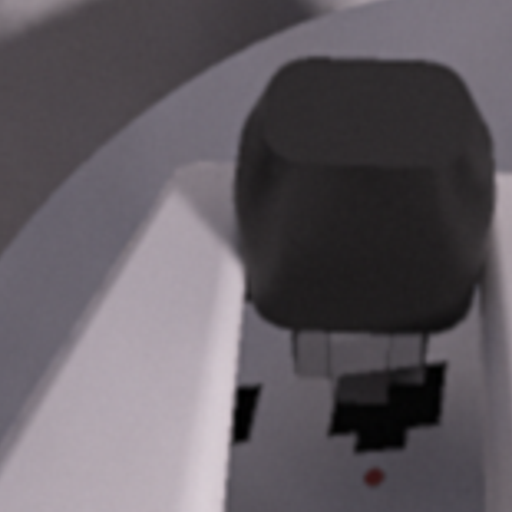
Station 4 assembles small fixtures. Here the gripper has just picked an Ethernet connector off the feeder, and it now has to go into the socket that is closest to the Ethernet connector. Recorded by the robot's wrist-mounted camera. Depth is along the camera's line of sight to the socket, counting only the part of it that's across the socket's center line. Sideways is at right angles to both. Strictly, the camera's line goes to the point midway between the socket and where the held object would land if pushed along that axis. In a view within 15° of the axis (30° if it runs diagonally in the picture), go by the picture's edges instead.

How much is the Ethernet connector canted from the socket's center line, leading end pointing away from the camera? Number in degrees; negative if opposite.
24.4

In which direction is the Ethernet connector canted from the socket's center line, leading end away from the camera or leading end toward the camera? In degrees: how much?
away, 24.4 deg

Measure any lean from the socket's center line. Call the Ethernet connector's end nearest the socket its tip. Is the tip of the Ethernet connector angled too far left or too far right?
Too far left

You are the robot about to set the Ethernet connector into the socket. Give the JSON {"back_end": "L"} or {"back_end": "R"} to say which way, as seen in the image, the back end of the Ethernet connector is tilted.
{"back_end": "R"}

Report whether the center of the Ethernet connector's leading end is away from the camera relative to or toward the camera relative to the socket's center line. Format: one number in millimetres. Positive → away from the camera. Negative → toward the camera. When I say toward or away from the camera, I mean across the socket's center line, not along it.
0

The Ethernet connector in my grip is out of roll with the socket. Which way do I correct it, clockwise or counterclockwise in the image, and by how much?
Clockwise, by 5.4°.

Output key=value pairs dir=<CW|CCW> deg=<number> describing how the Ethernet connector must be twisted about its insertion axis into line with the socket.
dir=CW deg=5.4

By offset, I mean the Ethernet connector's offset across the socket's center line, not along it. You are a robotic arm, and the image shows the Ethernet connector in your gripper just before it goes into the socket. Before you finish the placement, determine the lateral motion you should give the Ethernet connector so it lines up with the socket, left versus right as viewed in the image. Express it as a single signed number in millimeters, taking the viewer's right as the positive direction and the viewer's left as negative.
-1 mm

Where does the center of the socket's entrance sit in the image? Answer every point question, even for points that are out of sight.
[386, 399]

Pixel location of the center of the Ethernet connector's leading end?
[359, 349]

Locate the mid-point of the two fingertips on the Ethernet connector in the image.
[365, 180]

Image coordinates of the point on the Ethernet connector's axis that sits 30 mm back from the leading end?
[365, 159]

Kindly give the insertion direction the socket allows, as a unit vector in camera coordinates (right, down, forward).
[0.44, 0.70, 0.56]

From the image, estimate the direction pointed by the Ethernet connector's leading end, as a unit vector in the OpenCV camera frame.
[-0.03, 0.67, 0.74]

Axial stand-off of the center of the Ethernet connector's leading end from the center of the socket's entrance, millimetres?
8 mm

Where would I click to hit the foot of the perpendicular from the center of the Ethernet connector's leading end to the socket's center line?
[351, 361]

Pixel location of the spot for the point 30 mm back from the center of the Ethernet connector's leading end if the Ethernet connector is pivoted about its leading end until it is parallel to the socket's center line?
[177, 138]
